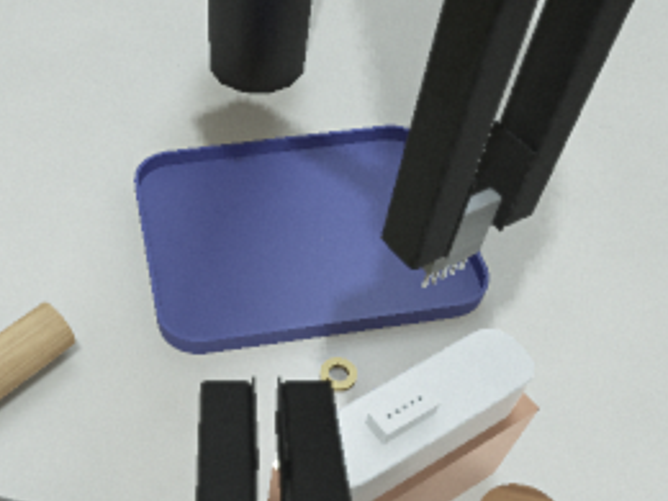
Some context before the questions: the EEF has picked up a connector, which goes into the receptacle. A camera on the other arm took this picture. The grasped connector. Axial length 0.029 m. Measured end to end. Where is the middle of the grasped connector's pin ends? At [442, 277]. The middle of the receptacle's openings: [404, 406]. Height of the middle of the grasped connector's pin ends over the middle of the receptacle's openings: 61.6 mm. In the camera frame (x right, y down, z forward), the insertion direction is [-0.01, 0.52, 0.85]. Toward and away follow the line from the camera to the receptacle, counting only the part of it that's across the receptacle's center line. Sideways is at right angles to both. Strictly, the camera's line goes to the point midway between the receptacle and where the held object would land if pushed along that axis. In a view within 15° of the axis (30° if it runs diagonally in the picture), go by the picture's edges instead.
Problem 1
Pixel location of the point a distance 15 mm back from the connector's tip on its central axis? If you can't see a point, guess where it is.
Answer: [456, 241]

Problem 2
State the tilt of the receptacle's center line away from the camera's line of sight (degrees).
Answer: 33.2 degrees

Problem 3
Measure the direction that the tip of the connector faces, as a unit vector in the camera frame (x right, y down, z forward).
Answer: [-0.02, 0.55, 0.84]

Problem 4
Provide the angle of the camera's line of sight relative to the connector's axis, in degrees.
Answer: 44.8 degrees

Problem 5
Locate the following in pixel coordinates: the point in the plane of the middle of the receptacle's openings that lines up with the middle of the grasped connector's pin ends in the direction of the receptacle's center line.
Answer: [400, 387]

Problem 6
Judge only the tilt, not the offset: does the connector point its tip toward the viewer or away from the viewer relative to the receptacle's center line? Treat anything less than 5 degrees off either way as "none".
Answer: none

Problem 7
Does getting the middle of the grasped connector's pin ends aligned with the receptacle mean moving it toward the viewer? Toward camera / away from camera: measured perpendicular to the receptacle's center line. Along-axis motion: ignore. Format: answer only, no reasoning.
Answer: yes

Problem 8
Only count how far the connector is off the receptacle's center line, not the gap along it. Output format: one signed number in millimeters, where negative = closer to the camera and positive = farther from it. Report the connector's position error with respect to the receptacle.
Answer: 7.2

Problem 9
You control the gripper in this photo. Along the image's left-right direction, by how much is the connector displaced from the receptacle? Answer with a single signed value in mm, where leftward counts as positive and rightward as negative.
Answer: +3.9 mm

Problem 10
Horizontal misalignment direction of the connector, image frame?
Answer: left
